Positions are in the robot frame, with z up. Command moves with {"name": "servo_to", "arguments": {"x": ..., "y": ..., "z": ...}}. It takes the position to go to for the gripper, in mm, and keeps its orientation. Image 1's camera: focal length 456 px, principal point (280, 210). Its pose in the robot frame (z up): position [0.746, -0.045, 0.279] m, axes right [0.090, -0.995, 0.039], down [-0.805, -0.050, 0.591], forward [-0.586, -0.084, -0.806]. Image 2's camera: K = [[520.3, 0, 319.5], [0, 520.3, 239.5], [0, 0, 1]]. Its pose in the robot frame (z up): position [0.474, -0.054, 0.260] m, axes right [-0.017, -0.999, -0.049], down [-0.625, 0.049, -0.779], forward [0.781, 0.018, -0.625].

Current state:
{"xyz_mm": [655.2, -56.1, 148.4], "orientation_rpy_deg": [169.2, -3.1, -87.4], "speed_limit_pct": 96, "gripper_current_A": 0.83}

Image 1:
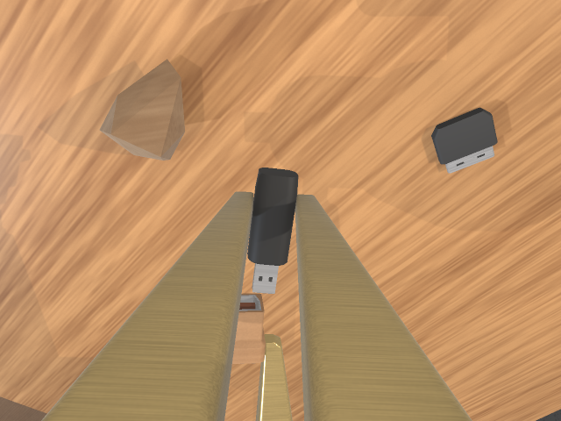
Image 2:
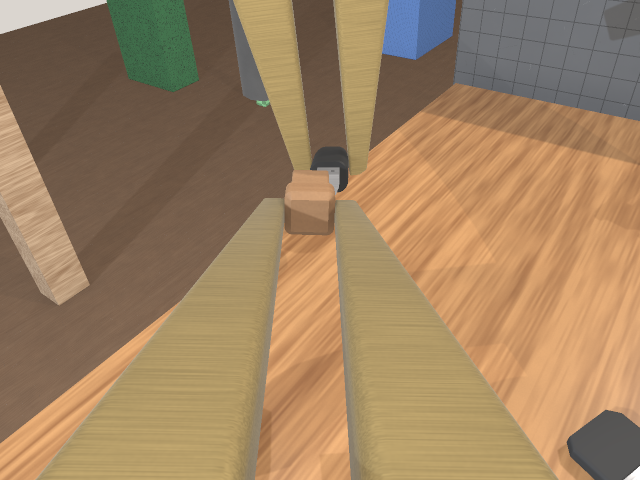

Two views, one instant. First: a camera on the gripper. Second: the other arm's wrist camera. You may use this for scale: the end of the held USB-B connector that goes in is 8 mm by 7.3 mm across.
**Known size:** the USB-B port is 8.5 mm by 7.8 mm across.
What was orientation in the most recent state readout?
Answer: [169.2, -3.1, -87.4]
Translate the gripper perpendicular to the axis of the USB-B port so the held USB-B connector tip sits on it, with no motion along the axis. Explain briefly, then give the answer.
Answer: Now at [655.2, -56.1, 148.4]
Move by [0.4, 5.7, 1.9]
x: 655.2 + 0.4 = 655.6
y: -56.1 + 5.7 = -50.4
z: 148.4 + 1.9 = 150.3
Answer: {"name": "servo_to", "arguments": {"x": 655.6, "y": -50.4, "z": 150.3}}
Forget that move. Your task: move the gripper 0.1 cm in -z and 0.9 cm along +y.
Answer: {"name": "servo_to", "arguments": {"x": 655.2, "y": -47.1, "z": 147.4}}
